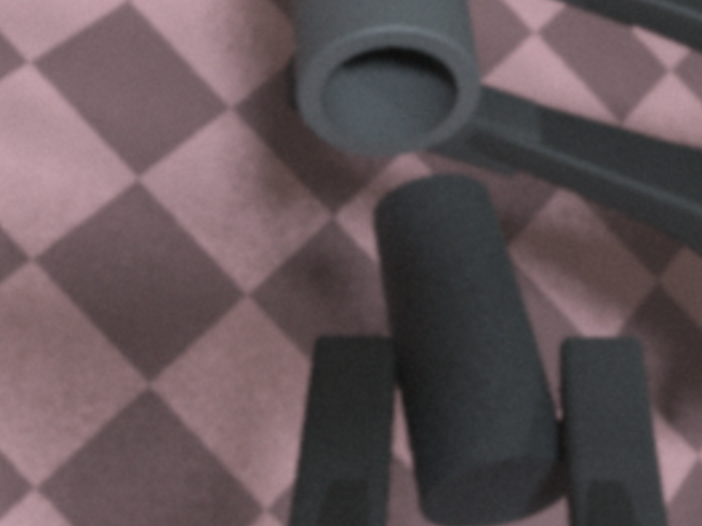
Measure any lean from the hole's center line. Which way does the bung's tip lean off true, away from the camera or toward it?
Toward

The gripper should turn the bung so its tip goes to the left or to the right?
So the tip goes to the right.

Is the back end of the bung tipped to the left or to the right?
right

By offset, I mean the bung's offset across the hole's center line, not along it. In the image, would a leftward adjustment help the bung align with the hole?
Yes

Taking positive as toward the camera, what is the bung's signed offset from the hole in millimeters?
-3.7 mm

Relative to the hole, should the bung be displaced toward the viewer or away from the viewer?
Toward the viewer
